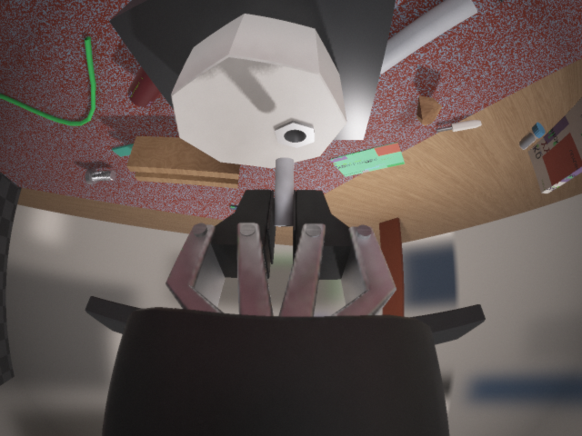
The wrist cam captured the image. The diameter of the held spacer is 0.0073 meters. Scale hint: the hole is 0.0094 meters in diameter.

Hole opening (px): [295, 136]
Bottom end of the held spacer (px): [284, 160]
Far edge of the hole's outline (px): [294, 142]
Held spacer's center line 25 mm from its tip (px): [283, 224]
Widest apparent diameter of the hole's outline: 23 px
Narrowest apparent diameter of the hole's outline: 13 px
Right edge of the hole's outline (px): [306, 136]
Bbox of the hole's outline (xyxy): [283, 129, 306, 142]
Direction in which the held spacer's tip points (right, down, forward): [0.01, -1.00, 0.08]
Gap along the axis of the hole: 11.9 mm
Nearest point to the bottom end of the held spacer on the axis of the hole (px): [294, 160]
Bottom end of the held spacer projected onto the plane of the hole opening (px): [285, 136]

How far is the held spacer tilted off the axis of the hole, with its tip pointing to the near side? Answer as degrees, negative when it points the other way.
12

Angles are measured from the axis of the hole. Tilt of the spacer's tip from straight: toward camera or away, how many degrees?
Toward, 12°

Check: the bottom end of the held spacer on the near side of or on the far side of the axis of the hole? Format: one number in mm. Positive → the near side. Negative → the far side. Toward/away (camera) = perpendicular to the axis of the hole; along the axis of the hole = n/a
0.0
